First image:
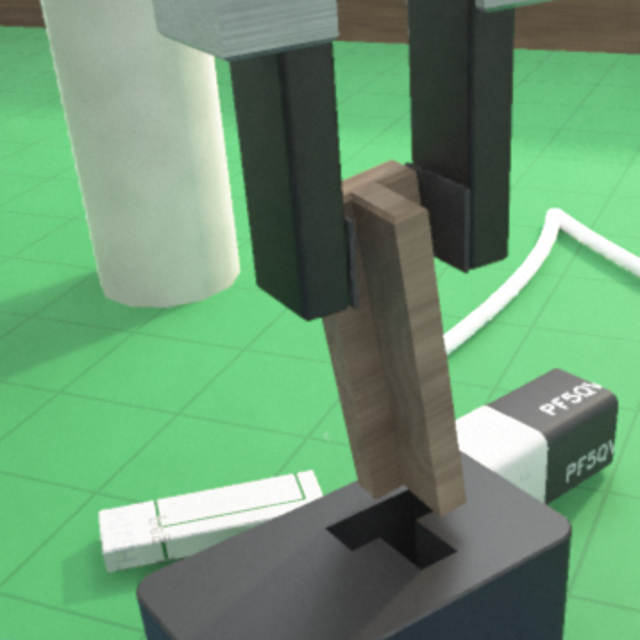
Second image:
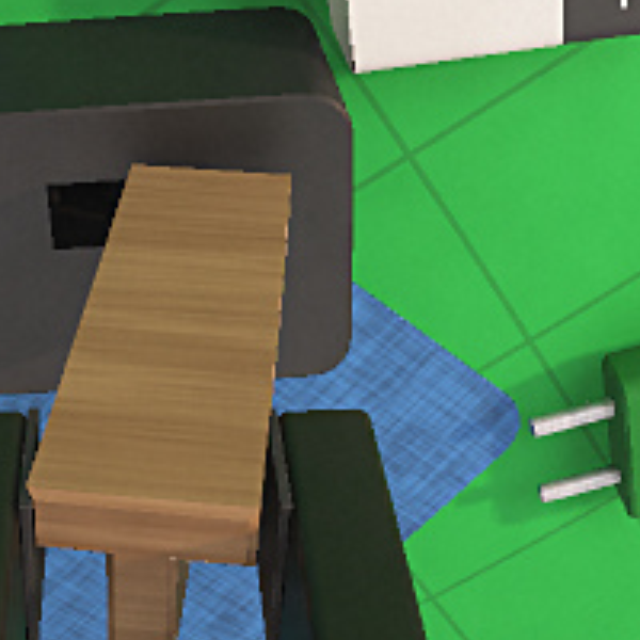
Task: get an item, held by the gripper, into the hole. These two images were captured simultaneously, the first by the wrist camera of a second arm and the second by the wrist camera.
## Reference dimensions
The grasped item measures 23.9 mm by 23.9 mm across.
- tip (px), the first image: (425, 488)
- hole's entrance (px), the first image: (403, 532)
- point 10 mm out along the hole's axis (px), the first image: (402, 498)
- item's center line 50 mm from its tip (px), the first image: (396, 312)
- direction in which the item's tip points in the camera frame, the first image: [0.16, 0.74, 0.65]
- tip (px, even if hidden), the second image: (209, 236)
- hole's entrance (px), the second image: (139, 256)
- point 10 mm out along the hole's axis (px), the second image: (140, 287)
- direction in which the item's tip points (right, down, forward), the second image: [0.15, -0.48, 0.87]
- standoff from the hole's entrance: 5 mm
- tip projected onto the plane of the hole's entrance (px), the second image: (208, 221)
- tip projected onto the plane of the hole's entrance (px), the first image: (425, 504)

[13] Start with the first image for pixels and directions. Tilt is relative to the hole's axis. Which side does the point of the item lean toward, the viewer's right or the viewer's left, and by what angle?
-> The viewer's right, 6°

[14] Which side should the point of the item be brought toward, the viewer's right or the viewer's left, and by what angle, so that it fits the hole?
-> The viewer's left, 6°

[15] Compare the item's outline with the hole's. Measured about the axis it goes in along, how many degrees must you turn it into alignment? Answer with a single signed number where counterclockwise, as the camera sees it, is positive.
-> +4 degrees

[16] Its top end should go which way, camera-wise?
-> Away from the camera.

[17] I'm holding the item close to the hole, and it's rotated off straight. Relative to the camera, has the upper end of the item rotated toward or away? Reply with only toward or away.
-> toward

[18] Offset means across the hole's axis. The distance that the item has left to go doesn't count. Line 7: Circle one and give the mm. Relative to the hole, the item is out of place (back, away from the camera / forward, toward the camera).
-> Back, away from the camera, 11 mm

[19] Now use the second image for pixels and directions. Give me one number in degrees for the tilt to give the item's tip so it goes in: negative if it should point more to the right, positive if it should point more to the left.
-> +9°

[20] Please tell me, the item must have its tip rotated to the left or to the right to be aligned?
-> To the left.
